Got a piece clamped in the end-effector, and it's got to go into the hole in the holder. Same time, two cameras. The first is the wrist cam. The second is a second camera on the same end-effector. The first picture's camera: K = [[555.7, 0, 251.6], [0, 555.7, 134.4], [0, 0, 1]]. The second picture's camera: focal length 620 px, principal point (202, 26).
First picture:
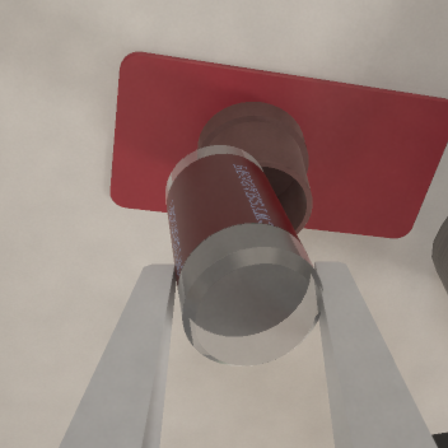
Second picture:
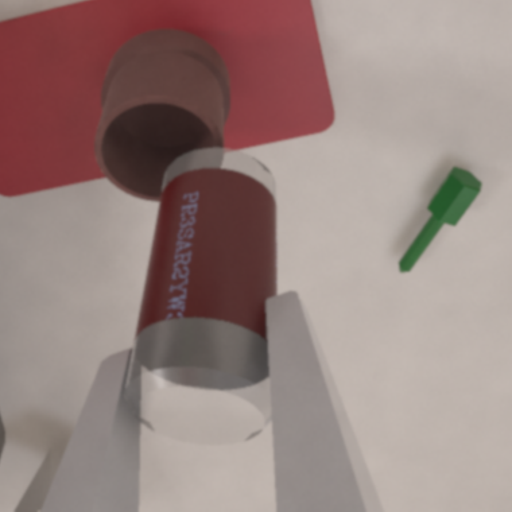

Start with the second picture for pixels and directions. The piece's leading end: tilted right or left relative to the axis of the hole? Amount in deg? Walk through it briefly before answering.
Leading end at (220, 180)
50 mm back along its center line: (199, 415)
If it were straight, that would be at (223, 384)
The difference has a component of 20.3 px left
At about 6.11 px/mm, that's 20.3 / 6.11 = 3.3 mm
Its back end leans asin(3.3 / 50) = 4° that way, so its leading end points right
Answer: Right, 4°

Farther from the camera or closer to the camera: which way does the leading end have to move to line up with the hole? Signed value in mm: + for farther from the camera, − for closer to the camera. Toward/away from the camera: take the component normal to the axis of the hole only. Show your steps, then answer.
The second picture: leading end at (220, 180), hole at (159, 152)
The first picture: leading end at (215, 188), hole at (257, 208)
Let g be the gap along the axis, d the offset away from the second picture's camera, and s the offset to the right in the second picture
s ≈ 14.8 mm
In the second picture it looks 4.7 mm out along the axis: 0.6 g + 0.8 d - 0.07 s = 4.7
In the first picture it looks -6.1 mm out along the axis: 0.61 g - 0.66 d - 0.45 s = -6.1
Solving: g = 4.8 mm, d = 3.6 mm
Answer: -3.6

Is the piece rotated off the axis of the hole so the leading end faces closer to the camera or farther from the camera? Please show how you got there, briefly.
If it were straight, the piece would be seen about 39° from end-on
It's seen about 50° from end-on
Its back end leans 50 - 39 = 11° farther from the camera, so its leading end points closer to the camera
Answer: Closer

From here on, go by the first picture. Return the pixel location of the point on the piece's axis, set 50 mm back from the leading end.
(256, 315)

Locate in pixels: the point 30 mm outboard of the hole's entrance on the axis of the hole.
(265, 287)

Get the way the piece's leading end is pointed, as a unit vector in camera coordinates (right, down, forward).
[-0.20, -0.36, 0.91]

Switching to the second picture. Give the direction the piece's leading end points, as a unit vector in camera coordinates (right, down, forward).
[0.10, -0.59, 0.80]

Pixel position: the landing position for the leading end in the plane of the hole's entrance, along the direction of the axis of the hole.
(220, 167)

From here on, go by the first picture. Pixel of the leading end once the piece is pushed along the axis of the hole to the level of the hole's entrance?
(215, 178)
